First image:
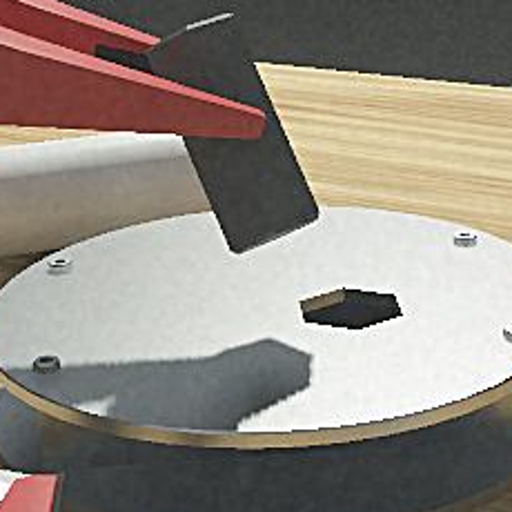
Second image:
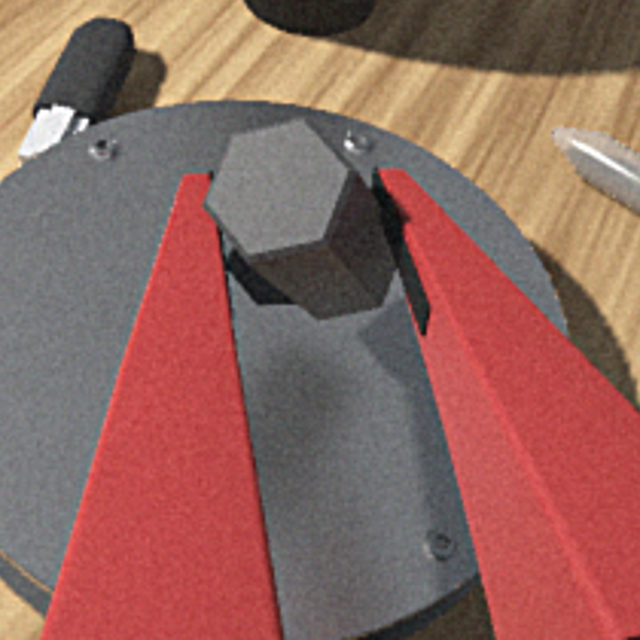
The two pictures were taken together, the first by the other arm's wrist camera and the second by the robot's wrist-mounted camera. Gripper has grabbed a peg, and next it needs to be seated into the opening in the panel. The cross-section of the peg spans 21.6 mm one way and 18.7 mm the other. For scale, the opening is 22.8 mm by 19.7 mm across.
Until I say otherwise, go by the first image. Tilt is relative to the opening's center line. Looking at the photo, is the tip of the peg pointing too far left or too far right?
It's pointing too far right.
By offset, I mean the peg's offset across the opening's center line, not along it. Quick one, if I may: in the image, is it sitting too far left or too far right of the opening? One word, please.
left
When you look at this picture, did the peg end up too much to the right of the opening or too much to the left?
left
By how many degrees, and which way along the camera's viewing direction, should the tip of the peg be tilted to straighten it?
22° away from the camera
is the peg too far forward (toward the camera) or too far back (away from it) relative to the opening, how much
too far forward, 7.8 mm
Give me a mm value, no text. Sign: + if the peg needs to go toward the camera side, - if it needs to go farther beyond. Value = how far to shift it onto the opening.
-7.8
